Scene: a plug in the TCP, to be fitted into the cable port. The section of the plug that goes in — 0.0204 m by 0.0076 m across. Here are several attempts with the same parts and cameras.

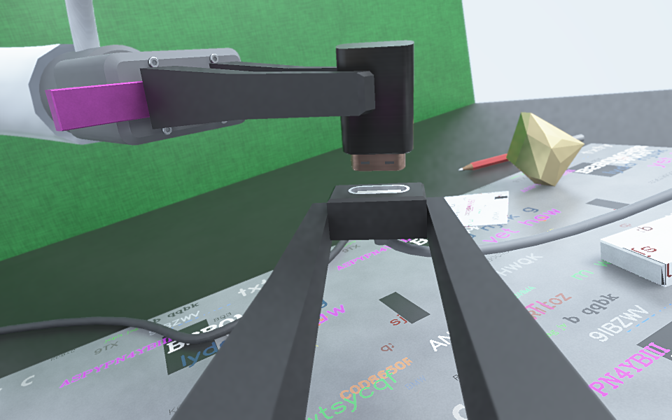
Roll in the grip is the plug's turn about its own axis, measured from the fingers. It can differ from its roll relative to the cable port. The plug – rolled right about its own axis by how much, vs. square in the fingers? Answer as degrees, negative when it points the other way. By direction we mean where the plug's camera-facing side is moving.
30.0
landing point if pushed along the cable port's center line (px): (379, 186)

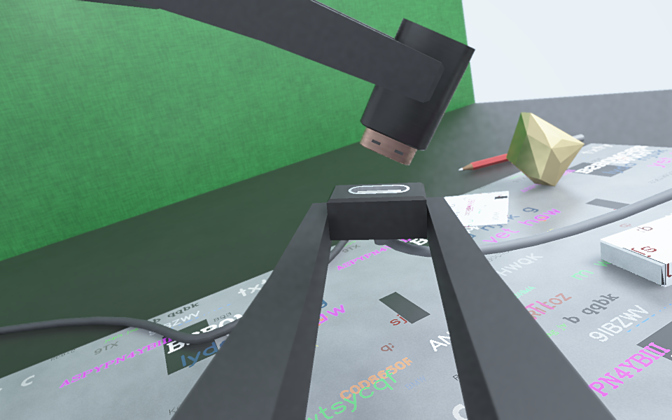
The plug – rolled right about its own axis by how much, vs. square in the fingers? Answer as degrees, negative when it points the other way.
0.0
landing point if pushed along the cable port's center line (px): (385, 187)
